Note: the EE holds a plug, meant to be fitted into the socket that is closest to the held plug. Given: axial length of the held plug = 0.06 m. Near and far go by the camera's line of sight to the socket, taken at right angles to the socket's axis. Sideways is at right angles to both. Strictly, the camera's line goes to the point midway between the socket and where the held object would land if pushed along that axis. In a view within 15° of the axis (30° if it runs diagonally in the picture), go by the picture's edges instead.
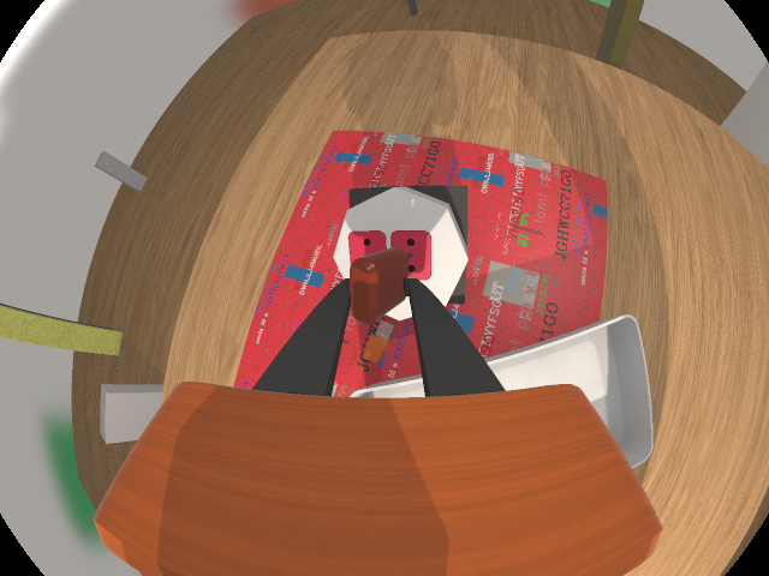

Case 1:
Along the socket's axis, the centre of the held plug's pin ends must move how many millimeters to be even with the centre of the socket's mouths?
Unclear at this size: about 4 to 25 mm. A closer look would settle it.

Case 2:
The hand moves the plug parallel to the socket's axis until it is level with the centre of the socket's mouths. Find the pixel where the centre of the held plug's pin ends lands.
[411, 266]

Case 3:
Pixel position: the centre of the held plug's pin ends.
[409, 268]

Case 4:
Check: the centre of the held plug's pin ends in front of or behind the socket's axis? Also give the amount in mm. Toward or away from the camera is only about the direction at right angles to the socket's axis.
Behind, 6.5 mm

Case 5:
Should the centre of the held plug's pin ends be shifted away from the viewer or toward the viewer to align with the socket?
Toward

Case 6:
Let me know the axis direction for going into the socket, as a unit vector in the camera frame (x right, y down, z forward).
[0.25, -0.35, 0.90]

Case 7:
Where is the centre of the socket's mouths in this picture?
[411, 255]

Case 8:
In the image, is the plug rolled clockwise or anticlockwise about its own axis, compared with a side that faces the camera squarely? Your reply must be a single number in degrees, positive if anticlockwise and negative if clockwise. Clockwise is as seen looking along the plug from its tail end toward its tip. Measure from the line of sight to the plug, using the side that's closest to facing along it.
-33

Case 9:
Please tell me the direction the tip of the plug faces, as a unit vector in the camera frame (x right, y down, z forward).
[0.49, -0.27, 0.83]

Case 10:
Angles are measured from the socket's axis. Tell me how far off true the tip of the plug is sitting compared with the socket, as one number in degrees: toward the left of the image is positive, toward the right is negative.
-14°

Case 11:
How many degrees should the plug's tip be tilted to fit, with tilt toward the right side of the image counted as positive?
-14°

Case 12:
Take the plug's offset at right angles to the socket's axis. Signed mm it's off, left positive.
-3.8 mm

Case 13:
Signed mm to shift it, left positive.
3.8 mm
